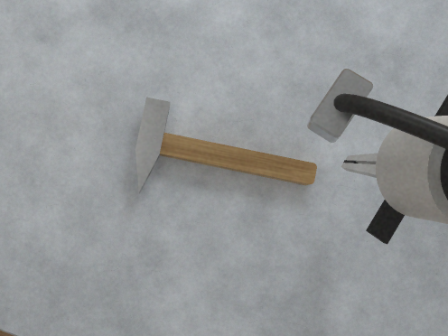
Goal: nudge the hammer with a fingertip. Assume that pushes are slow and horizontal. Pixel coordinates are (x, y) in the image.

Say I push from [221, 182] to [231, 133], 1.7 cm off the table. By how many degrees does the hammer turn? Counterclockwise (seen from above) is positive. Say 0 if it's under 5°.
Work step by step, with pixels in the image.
In the image, it goes mostly up.
The center of mass is at [159, 140].
The push's line passes right of the center of mass.
Pushing up, right of the center of mass, turns it counterclockwise.
Answer: 28
